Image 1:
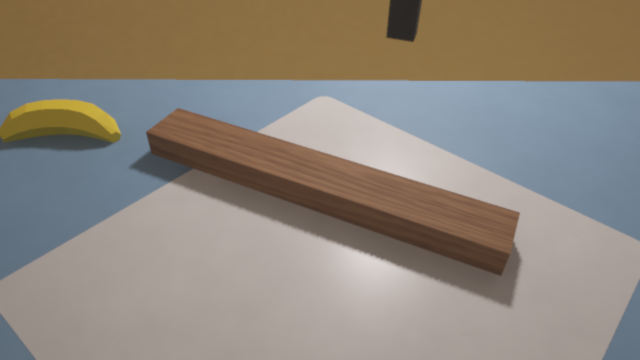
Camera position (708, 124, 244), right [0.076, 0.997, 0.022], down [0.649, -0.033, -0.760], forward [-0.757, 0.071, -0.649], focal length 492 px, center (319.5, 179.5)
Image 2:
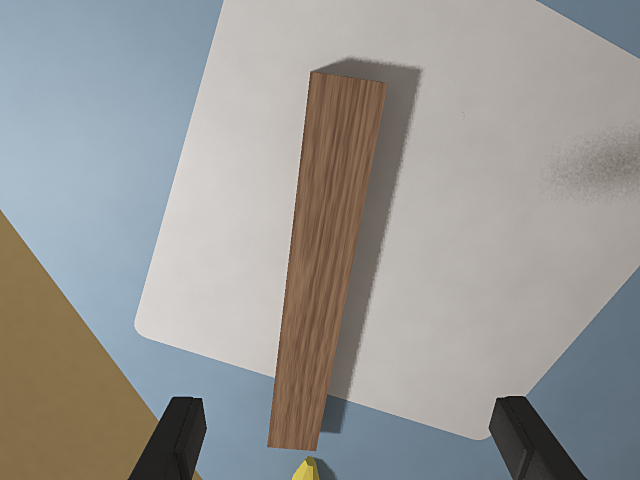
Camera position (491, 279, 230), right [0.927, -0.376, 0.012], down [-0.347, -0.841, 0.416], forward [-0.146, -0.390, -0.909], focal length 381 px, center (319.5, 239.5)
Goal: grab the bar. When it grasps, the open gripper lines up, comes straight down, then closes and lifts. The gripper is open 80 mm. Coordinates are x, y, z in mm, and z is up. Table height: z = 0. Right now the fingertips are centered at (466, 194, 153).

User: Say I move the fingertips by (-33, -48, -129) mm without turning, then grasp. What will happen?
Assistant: The fingers miss it, and close on air.

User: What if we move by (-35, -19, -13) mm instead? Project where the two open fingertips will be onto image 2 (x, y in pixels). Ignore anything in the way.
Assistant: (151, 446) and (386, 445)

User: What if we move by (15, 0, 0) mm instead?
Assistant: (253, 397) and (545, 396)
